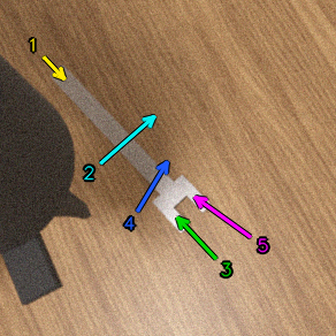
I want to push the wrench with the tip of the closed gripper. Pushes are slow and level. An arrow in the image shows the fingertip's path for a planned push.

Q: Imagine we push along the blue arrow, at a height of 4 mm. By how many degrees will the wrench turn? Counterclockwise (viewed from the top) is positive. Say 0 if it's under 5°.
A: 15
